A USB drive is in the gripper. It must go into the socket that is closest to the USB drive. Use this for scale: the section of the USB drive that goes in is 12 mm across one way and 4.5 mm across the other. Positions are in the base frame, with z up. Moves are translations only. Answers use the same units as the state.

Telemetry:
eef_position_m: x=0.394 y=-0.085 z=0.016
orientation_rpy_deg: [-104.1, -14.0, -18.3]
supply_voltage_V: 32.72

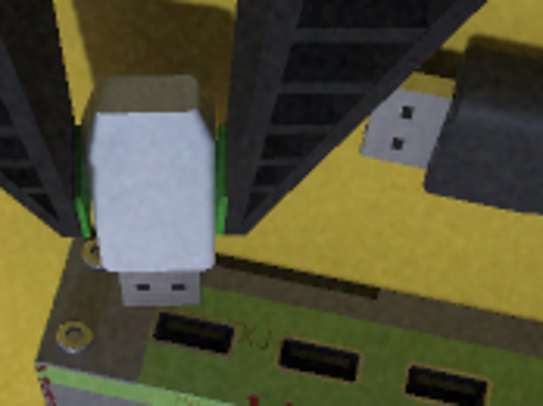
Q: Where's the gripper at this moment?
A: x=0.394 y=-0.085 z=0.016
